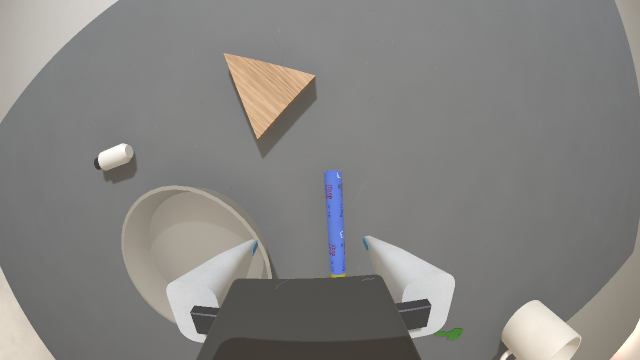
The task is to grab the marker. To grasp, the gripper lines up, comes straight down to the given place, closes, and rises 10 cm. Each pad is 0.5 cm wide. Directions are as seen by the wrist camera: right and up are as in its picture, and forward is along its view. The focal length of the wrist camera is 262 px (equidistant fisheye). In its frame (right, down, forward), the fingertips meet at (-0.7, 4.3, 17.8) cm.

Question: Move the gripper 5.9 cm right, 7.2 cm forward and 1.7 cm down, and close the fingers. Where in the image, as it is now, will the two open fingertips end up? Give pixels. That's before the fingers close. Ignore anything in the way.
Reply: (335, 243) and (408, 237)

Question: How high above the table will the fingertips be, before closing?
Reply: 0.4 cm

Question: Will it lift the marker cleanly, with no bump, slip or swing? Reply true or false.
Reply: false
